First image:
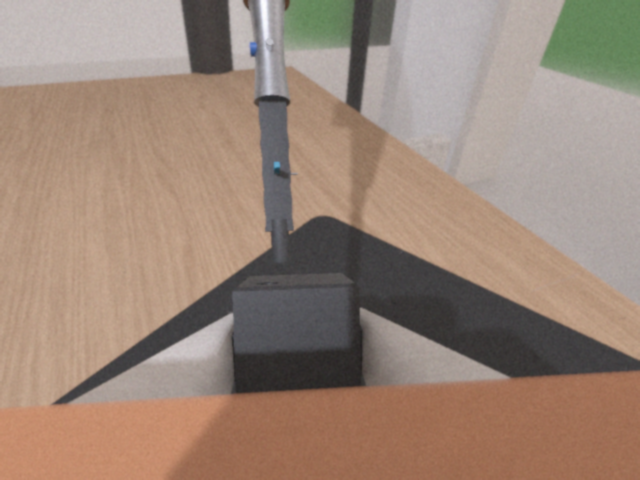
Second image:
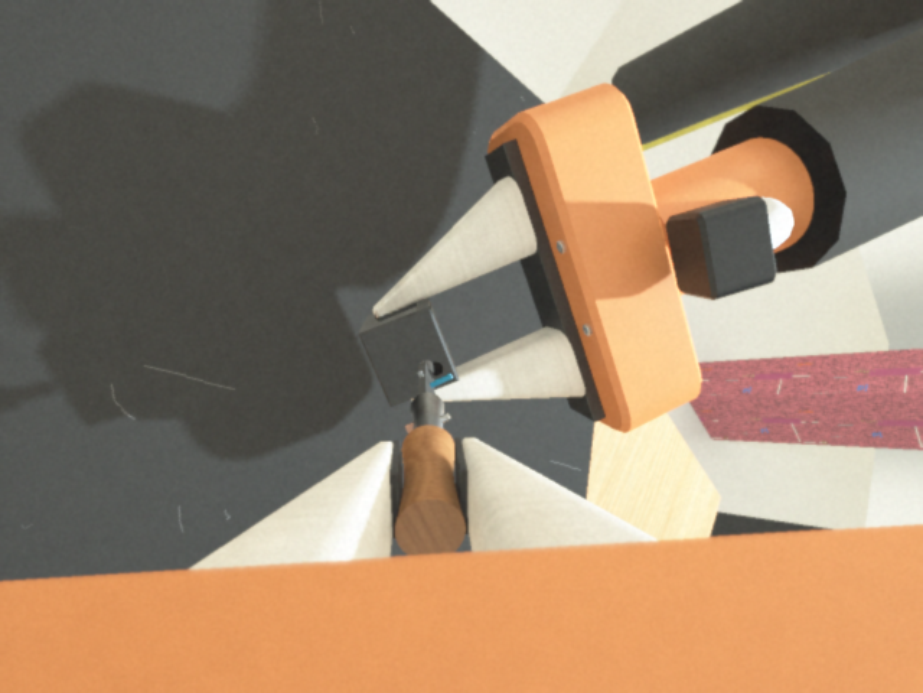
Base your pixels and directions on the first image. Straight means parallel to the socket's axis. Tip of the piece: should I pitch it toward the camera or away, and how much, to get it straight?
Away, 2°
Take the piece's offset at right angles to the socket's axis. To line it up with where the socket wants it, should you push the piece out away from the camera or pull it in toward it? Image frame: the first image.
Pull in
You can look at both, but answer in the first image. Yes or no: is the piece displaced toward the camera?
No
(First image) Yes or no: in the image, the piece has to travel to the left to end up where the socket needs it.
Yes
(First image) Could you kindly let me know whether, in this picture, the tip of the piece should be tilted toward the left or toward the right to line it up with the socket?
The tip should be tilted toward the left.
